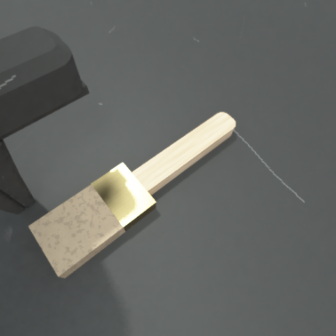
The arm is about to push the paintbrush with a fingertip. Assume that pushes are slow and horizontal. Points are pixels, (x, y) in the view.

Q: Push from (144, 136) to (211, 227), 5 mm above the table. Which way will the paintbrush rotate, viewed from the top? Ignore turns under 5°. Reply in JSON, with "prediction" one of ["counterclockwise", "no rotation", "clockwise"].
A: {"prediction": "clockwise"}
